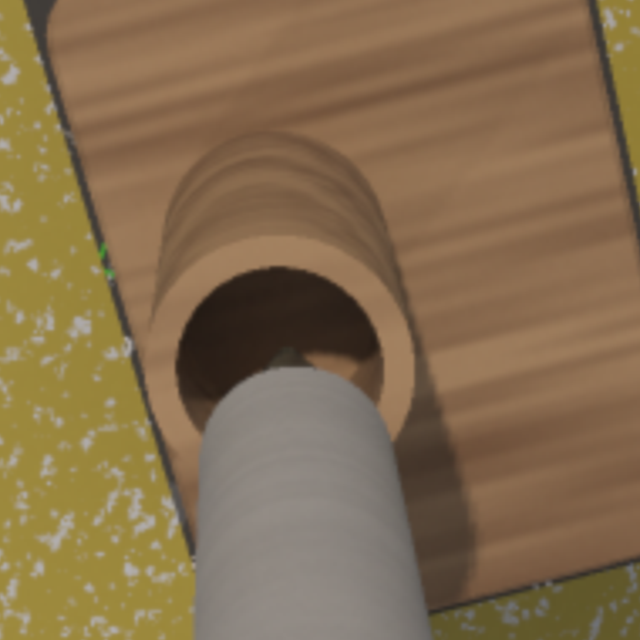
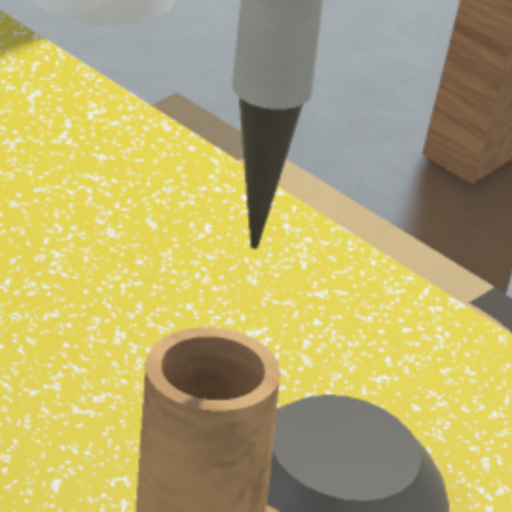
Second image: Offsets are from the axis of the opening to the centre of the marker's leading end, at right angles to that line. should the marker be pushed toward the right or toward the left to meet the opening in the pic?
toward the left
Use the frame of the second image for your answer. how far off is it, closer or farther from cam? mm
farther, 5.1 mm
